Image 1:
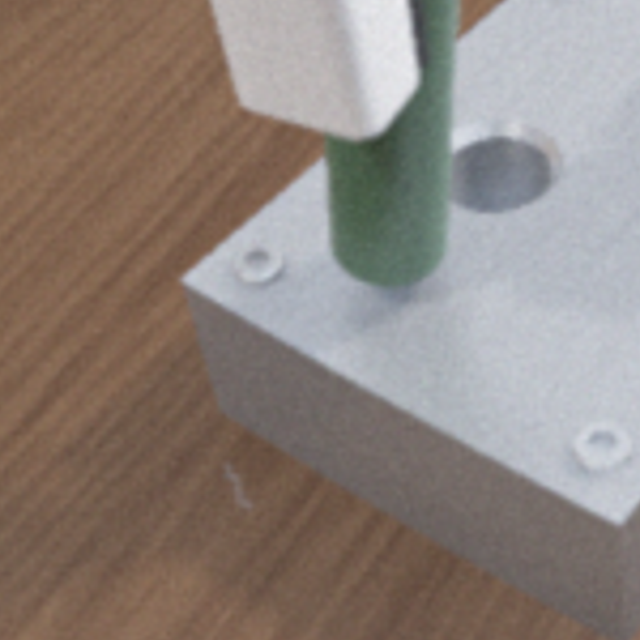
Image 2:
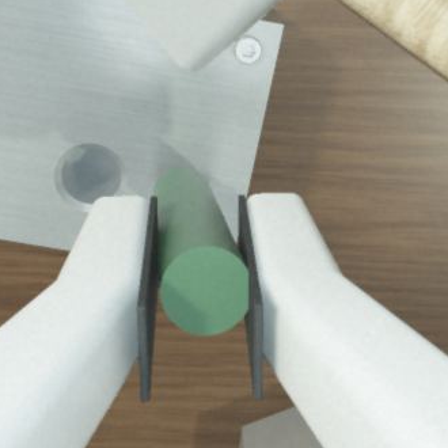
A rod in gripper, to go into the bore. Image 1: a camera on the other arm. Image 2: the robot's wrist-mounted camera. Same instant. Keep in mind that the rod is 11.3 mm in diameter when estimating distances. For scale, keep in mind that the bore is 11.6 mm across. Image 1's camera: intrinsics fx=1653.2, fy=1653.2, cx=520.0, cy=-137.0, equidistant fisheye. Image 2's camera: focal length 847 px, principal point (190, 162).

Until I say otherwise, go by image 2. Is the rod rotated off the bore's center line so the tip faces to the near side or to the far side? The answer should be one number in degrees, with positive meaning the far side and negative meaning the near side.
10
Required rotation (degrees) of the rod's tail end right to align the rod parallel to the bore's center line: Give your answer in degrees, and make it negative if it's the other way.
-2
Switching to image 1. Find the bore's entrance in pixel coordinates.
(494, 165)
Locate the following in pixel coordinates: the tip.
(388, 239)
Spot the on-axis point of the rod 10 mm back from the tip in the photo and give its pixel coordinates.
(388, 171)
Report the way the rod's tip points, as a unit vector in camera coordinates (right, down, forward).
[-0.06, 0.77, 0.64]
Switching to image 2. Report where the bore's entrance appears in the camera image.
(90, 178)
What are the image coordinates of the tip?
(182, 197)
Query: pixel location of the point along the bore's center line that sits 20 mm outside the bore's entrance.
(77, 219)
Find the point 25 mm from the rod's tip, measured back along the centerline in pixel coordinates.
(190, 229)
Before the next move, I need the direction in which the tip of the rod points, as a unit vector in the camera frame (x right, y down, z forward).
[-0.06, -0.16, 0.98]
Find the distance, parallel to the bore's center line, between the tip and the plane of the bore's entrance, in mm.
4.9 mm
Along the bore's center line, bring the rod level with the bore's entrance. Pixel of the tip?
(182, 187)
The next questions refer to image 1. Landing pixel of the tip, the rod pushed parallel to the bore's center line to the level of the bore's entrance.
(394, 274)
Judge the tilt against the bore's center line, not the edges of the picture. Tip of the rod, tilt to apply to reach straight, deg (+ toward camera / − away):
8°
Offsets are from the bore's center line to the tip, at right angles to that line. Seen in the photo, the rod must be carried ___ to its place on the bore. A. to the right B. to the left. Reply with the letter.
A
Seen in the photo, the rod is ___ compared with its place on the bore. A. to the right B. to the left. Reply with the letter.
B
